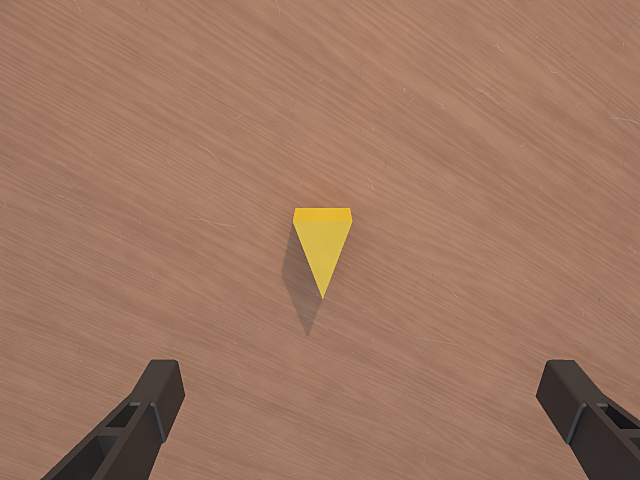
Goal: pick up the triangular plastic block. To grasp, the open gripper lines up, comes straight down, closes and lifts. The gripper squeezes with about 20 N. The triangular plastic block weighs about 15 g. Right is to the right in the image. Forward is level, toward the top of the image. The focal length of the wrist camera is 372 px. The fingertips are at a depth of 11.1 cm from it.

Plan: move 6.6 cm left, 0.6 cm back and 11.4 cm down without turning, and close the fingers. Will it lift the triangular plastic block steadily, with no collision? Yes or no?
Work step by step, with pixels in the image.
Open fingertips: [140, 239] and [321, 238]
Their height above the table: 0.8 cm
Way in: a finger hits the triangular plastic block at [321, 237].
Answer: No

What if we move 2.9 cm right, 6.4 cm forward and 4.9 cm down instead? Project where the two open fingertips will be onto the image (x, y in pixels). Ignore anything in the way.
[287, 133] and [596, 131]

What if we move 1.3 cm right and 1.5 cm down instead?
[237, 345] and [557, 345]

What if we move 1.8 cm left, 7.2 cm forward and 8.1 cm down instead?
[180, 102] and [435, 99]

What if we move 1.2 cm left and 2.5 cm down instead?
[174, 327] and [470, 326]

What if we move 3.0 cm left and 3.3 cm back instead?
[107, 451] and [423, 452]

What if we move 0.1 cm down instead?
[184, 375] and [537, 376]

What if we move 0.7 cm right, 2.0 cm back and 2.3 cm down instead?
[231, 372] and [513, 373]
